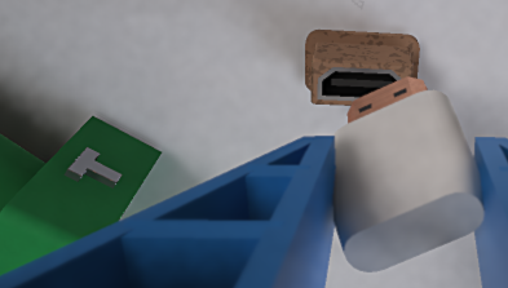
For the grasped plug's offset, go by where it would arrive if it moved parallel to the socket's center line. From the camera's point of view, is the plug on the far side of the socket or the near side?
The near side
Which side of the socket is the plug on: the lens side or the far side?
the lens side
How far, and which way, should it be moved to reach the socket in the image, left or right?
4.1 mm left
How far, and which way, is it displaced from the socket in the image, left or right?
4.1 mm right
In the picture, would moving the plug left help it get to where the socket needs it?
Yes
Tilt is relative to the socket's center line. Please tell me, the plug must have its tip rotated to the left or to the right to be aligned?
To the right.
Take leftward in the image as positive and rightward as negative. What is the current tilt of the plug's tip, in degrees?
4°
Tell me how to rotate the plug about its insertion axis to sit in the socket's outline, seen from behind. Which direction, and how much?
Clockwise, 28 degrees
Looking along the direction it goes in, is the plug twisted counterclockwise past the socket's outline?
Yes.
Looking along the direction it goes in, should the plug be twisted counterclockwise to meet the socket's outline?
No.
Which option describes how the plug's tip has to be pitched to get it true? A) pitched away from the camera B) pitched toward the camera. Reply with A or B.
A
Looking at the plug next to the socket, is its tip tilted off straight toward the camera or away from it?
Its tip is tilted off toward the camera.
